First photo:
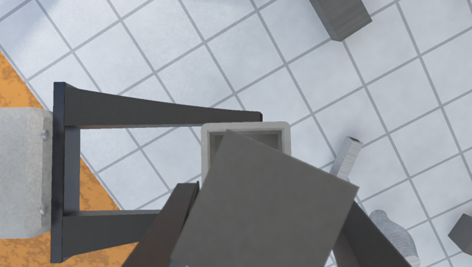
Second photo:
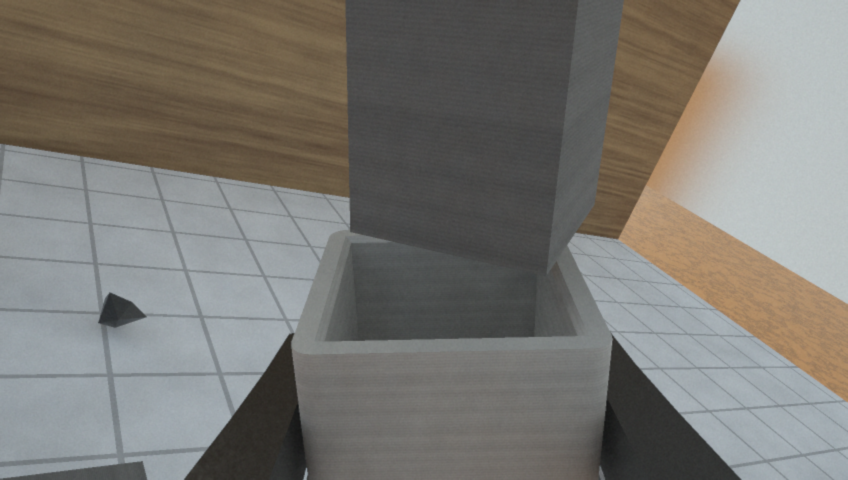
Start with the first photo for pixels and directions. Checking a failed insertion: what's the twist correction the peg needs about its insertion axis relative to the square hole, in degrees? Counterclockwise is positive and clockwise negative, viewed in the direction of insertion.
25°
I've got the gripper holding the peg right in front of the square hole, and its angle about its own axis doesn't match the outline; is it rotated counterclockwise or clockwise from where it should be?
It's rotated 25° clockwise from where it should be.
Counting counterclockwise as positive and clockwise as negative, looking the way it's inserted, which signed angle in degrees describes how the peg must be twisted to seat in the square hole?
25°
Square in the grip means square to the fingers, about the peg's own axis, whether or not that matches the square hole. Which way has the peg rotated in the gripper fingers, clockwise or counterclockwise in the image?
Clockwise
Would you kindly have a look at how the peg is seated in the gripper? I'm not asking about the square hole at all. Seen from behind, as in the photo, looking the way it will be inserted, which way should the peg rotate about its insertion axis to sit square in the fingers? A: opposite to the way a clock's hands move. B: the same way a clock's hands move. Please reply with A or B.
A
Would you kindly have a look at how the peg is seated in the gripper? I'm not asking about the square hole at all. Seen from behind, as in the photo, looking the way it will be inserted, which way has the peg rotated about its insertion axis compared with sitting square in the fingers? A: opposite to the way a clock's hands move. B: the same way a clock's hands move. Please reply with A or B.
B
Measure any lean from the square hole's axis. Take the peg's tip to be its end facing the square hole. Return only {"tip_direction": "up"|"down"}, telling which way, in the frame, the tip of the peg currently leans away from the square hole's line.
{"tip_direction": "up"}
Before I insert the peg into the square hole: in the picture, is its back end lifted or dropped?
Dropped
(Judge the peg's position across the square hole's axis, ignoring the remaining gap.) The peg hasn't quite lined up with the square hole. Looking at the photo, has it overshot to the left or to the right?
It has overshot to the right.
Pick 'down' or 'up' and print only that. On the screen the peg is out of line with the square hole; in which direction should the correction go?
up
